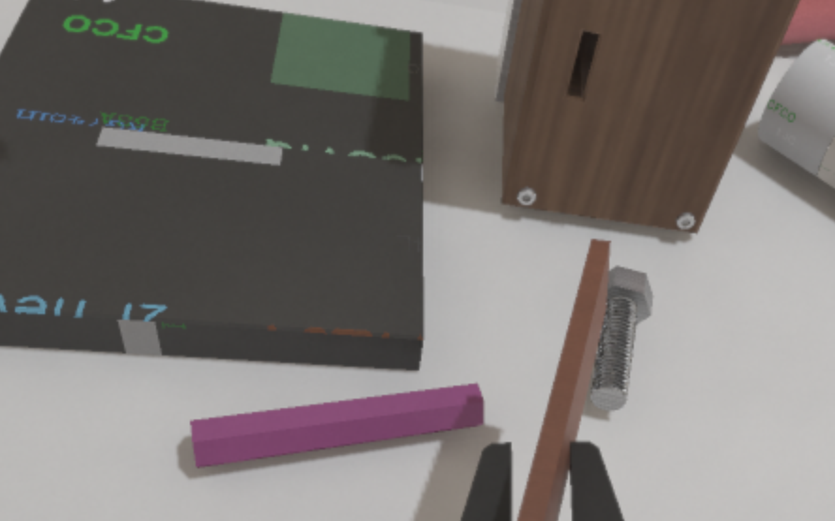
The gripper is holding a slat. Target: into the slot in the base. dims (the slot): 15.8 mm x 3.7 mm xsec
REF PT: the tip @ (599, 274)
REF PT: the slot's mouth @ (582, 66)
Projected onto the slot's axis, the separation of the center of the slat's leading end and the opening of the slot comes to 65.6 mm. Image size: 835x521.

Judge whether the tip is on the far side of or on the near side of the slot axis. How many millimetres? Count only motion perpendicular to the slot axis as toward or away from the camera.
0.1 mm to the near side
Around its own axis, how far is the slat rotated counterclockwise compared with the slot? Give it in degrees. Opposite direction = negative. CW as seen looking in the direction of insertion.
12
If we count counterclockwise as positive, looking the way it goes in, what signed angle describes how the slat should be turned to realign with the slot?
-12°
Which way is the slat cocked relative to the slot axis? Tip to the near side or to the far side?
far side
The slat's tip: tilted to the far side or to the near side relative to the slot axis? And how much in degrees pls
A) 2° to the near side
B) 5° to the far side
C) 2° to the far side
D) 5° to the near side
B
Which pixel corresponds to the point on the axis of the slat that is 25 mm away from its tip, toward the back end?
(573, 377)
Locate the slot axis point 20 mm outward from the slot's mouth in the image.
(586, 120)
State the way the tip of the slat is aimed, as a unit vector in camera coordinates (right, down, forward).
[0.19, -0.73, 0.66]
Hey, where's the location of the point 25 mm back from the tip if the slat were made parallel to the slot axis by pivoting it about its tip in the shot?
(607, 386)
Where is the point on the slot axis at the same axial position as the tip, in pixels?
(598, 274)
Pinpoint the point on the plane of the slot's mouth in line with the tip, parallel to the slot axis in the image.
(582, 66)
